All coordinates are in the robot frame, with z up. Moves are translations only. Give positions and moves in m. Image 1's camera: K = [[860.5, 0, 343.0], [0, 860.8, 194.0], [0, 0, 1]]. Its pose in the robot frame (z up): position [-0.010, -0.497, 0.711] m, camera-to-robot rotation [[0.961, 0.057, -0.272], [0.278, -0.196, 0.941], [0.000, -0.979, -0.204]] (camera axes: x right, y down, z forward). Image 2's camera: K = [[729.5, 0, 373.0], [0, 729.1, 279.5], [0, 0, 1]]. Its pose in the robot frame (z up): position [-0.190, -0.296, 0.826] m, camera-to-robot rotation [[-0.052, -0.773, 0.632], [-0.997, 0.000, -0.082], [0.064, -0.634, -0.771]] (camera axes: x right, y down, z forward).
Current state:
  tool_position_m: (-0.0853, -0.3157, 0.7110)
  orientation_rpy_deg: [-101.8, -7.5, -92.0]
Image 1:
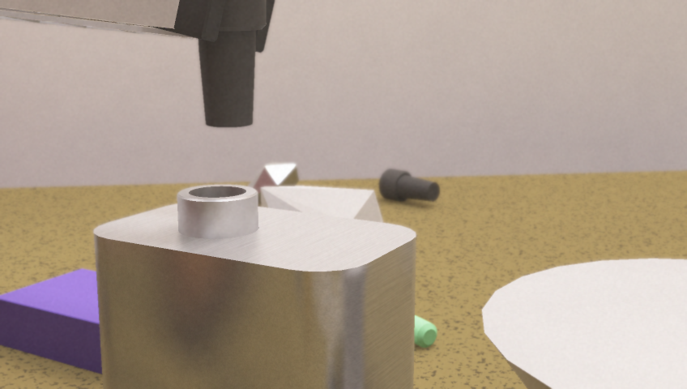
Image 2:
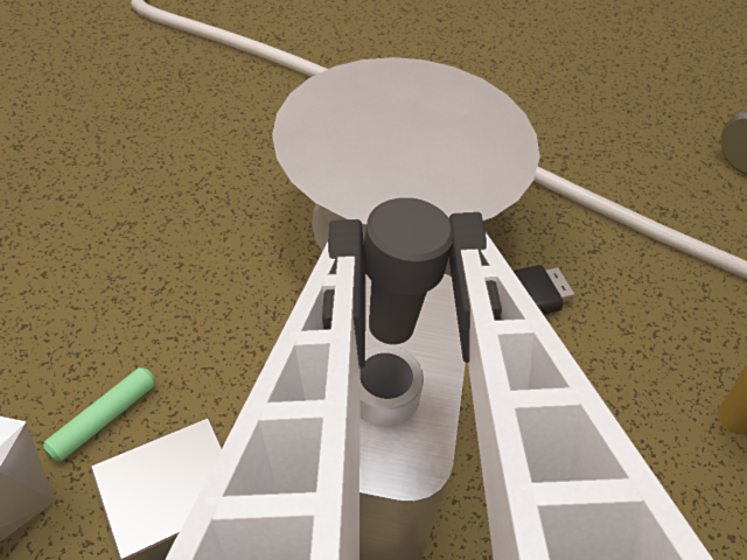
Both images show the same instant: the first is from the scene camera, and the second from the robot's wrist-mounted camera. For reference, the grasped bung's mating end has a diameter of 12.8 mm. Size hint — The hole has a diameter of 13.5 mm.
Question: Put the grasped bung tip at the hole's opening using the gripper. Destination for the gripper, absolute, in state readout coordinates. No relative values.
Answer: (-0.0888, -0.3155, 0.6948)
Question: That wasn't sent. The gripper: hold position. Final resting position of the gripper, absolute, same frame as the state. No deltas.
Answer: (-0.0853, -0.3157, 0.7110)
